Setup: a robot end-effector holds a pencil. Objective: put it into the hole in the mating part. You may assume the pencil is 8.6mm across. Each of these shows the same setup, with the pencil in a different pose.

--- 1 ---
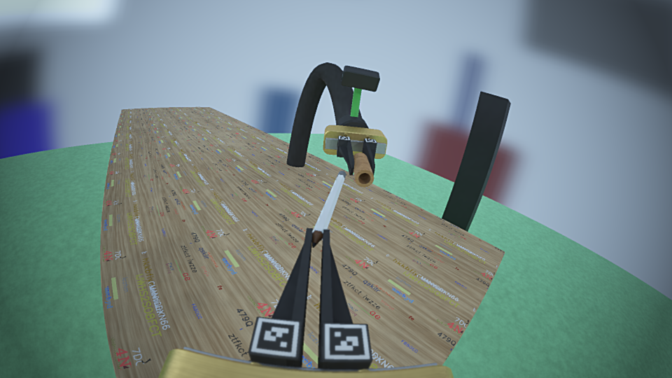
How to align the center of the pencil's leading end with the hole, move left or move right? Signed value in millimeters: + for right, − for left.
23
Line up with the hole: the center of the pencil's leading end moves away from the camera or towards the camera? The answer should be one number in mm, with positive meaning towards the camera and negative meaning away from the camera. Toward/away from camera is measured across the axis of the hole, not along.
-11
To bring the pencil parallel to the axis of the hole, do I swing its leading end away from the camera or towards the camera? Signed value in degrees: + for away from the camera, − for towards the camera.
-9
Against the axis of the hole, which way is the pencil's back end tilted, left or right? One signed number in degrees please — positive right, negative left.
-8
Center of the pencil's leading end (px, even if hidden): (342, 174)
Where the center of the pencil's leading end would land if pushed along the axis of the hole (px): (342, 173)
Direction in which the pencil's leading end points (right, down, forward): [0.14, -0.35, 0.93]
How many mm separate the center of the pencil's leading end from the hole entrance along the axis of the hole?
Unclear from this far: about 0 to 5 mm. A closer look would settle it.

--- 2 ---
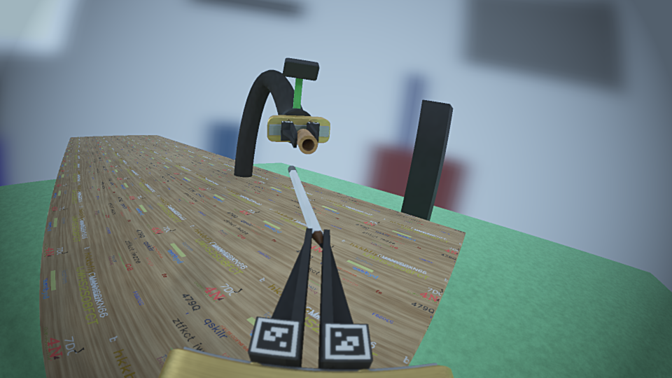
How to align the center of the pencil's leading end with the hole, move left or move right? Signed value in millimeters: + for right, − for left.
20
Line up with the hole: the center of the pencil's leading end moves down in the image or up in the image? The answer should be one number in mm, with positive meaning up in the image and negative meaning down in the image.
23
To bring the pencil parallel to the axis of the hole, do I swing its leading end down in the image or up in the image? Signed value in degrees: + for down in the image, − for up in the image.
3
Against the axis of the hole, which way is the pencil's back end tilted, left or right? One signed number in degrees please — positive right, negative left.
3
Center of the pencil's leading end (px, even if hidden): (291, 168)
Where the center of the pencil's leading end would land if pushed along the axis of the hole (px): (291, 166)
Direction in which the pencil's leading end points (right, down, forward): [-0.28, -0.39, 0.88]
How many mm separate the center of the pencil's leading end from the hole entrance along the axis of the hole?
Unclear when looking along the axis: about 0 to 14 mm. A look from the side would settle it.

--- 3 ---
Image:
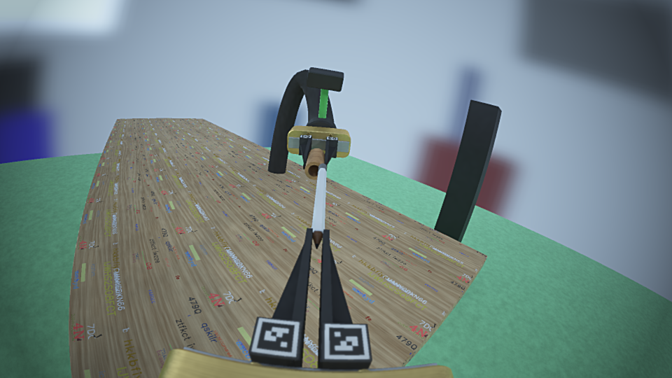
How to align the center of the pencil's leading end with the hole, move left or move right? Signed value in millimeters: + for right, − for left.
-9
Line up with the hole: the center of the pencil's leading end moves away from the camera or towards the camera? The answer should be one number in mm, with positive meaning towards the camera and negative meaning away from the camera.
-7
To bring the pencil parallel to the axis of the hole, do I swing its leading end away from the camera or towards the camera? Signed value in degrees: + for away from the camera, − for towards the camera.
0
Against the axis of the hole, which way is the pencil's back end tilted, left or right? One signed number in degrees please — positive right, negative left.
0
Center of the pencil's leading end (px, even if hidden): (322, 166)
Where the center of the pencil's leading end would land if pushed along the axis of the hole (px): (322, 165)
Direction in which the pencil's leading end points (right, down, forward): [-0.02, -0.41, 0.91]
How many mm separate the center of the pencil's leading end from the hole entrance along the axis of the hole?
Unclear from this far: about 0 to 8 mm. A closer look would settle it.
